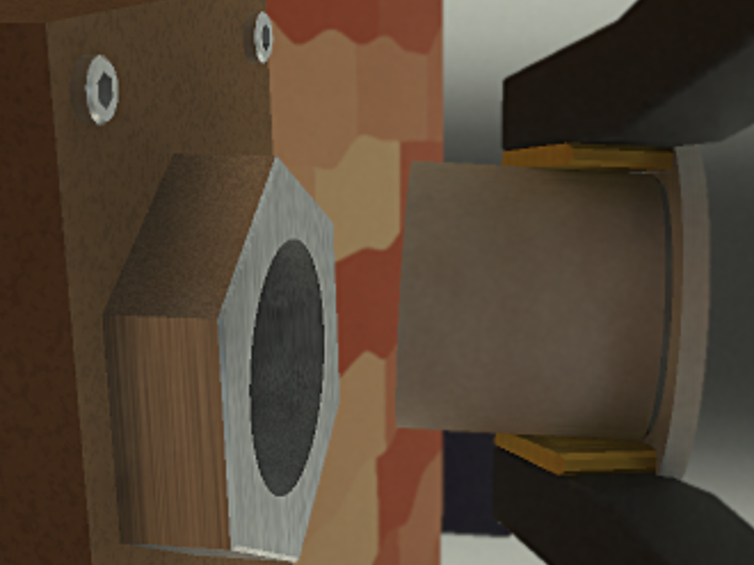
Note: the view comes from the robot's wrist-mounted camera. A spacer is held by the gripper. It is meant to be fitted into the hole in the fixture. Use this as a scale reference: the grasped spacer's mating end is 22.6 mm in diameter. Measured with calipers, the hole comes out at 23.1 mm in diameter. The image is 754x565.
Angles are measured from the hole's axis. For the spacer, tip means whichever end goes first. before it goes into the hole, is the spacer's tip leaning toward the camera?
yes
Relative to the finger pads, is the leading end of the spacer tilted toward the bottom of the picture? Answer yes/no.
no
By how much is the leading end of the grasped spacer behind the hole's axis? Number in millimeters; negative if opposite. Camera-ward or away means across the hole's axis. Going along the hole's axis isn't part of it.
-5
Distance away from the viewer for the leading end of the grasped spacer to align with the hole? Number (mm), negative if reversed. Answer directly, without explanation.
5
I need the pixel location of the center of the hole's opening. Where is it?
(290, 366)
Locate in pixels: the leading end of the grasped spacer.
(405, 293)
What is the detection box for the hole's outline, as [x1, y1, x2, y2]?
[249, 239, 324, 496]
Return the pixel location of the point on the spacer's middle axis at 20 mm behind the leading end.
(639, 306)
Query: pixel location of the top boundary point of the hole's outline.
(296, 239)
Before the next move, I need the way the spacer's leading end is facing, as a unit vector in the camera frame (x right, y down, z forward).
[-1.00, -0.05, 0.00]
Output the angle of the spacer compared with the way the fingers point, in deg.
71.9 deg
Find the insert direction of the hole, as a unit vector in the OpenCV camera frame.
[-0.99, -0.02, 0.17]
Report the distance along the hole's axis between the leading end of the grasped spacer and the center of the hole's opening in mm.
11 mm
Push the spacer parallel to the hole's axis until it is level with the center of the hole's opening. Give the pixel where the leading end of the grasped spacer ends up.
(276, 289)
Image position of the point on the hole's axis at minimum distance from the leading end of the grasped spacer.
(414, 371)
